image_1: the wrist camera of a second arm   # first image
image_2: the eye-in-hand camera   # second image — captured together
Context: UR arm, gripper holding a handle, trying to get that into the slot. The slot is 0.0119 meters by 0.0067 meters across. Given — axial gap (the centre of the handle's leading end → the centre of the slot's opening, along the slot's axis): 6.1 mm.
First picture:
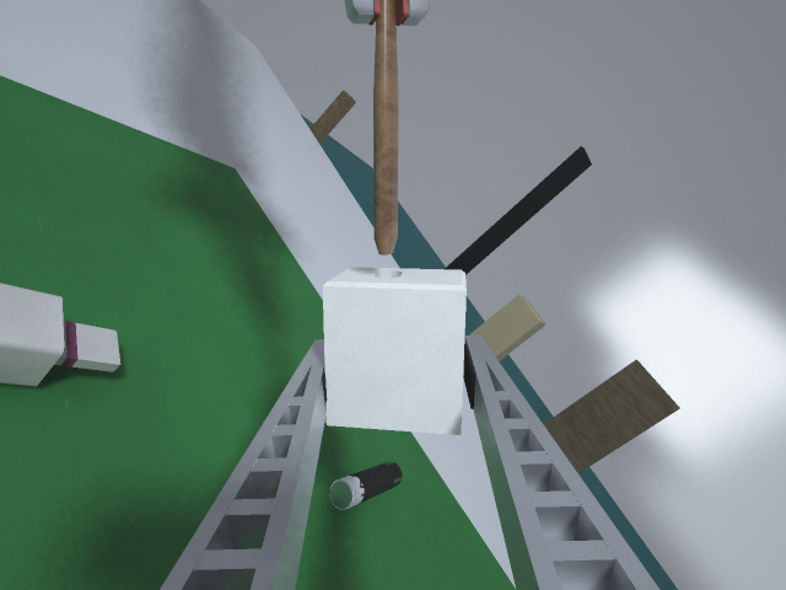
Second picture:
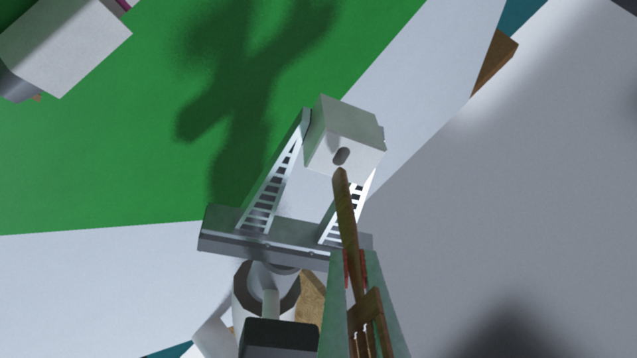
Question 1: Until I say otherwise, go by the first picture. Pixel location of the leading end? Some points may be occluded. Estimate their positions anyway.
[386, 253]

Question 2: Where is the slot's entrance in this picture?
[388, 274]

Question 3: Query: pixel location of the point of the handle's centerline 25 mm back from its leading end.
[386, 150]

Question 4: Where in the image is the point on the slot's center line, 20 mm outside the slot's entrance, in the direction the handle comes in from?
[389, 197]

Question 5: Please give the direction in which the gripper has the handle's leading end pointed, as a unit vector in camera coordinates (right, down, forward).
[0.00, 0.98, 0.21]

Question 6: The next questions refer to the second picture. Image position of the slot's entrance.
[341, 156]

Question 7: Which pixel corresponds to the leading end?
[338, 171]

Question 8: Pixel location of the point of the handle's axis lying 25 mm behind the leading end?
[343, 204]

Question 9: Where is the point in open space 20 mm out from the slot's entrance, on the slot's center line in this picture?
[345, 181]

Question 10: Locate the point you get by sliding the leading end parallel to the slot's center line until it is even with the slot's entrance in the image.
[336, 163]

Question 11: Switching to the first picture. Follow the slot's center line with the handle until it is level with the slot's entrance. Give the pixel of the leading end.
[385, 277]

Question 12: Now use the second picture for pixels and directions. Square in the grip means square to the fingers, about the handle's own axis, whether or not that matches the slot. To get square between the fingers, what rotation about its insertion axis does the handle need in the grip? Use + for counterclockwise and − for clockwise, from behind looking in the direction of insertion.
32.0°

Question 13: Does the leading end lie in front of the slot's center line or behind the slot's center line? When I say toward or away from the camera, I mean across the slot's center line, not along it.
behind

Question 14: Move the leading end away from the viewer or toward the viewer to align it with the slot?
toward

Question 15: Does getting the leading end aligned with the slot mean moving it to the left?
no

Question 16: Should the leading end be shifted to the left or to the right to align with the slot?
right

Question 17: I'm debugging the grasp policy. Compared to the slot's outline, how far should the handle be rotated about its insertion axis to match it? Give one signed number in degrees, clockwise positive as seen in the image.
-7.4°

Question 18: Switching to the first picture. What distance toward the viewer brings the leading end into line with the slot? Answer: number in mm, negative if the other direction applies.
-5.0

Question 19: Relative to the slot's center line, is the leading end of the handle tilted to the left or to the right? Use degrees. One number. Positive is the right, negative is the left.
0.0
